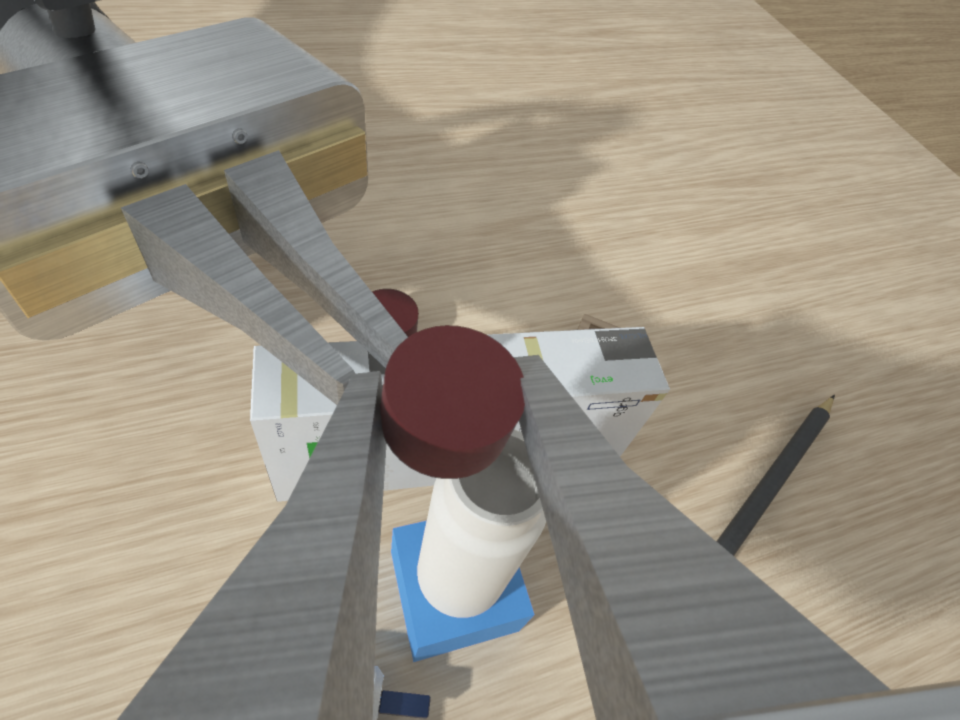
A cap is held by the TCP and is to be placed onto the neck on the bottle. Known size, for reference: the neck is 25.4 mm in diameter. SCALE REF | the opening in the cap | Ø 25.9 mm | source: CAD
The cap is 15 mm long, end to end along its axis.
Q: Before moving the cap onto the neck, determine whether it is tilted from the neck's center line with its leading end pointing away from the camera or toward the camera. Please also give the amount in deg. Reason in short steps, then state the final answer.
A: If it were straight, the cap would be seen about 30° from end-on
It's seen about 29° from end-on
Its back end leans 30 - 29 = 1° toward the camera, so its leading end points away from the camera
Final answer: Away, 1 degree
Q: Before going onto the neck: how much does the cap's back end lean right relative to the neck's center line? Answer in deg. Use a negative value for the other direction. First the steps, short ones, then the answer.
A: Leading end at (445,418)
10 mm back along its center line: (452,395)
If it were straight, that would be at (450,393)
The difference has a component of 3.1 px right
At about 4.85 px/mm, that's 3.1 / 4.85 = 0.6 mm
Its back end leans asin(0.6 / 10) = 3° that way, so its leading end points left
Final answer: 3
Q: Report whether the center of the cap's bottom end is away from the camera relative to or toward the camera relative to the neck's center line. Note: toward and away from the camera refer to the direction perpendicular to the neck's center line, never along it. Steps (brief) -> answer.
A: Leading end at (445,418), neck at (501,472)
Gap along the axis ≈ 13.9 mm
Pushed straight on, it lands at (439,447)
Its miss has a component of 6.1 px away from the camera
Scale that way ≈ 3.8 px/mm
Offset = 6.1 / 3.8 = 1.6 mm
Final answer: Away
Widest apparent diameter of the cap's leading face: 130 px
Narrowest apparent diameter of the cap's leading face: 115 px
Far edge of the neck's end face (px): (513,429)
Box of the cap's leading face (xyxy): [380, 363, 508, 479]
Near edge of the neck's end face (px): (489,520)
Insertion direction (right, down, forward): [-0.15, 0.58, 0.80]
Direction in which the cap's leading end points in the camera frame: [-0.20, 0.54, 0.82]
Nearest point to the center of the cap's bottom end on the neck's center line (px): (513,445)
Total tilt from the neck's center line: 4 degrees
